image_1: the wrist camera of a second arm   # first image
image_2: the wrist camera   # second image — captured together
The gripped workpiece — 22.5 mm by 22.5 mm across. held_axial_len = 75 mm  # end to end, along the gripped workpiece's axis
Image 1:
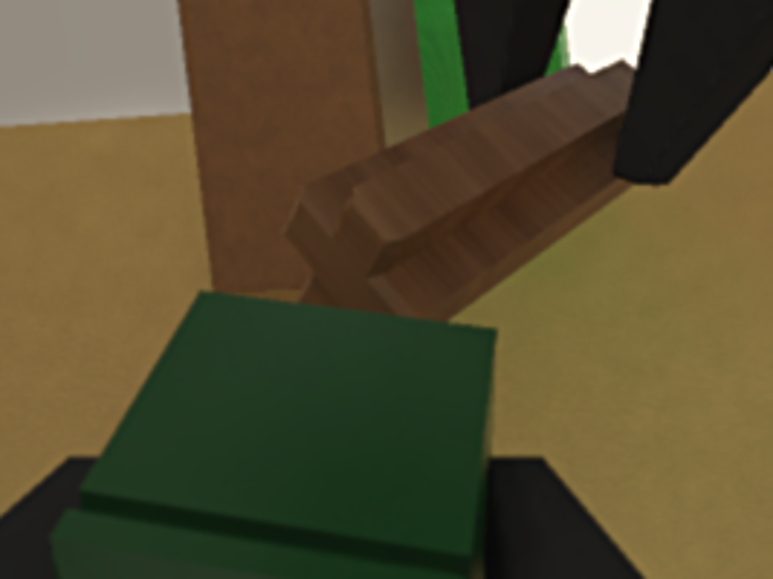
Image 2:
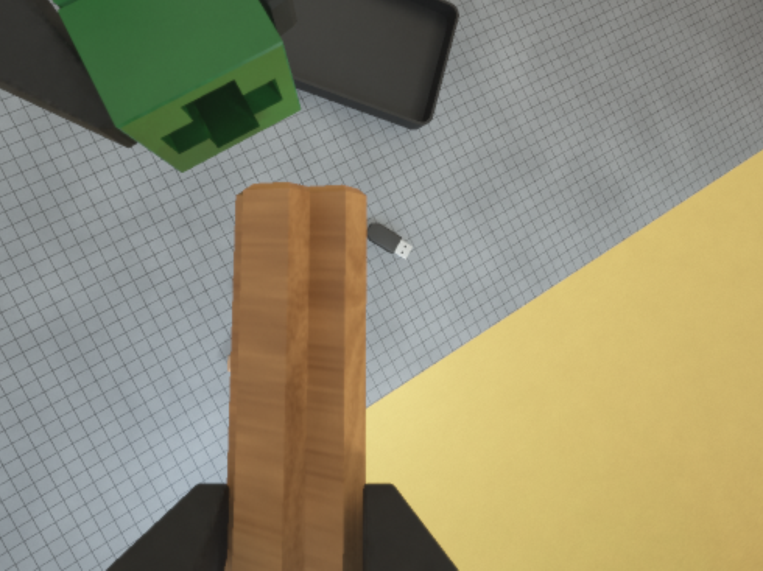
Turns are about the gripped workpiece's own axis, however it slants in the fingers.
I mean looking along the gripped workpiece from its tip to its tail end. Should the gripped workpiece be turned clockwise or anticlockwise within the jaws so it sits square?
anticlockwise

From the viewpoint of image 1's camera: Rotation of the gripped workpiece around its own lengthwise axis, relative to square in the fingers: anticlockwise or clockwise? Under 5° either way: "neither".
clockwise

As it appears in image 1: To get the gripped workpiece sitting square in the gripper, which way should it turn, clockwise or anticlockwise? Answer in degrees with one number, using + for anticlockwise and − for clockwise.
25
